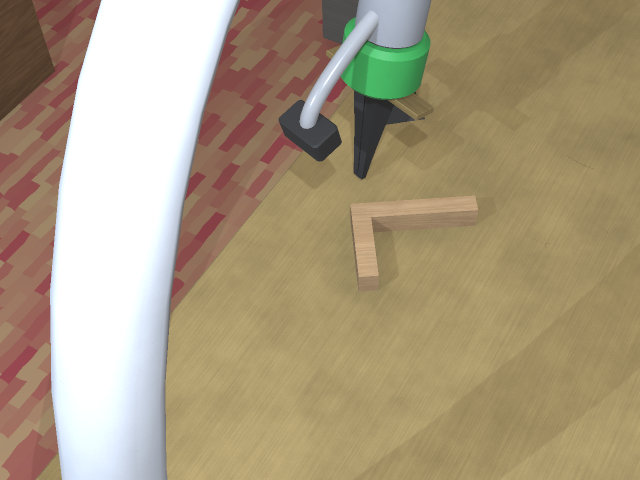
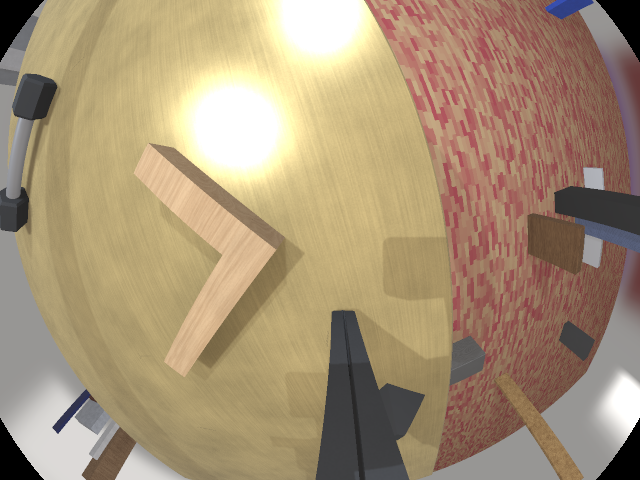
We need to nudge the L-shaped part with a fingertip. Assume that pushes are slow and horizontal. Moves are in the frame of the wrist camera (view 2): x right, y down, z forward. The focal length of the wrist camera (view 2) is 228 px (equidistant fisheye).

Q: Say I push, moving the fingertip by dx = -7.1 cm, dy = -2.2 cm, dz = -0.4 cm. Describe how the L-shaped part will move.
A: It slides along with almost no turn.
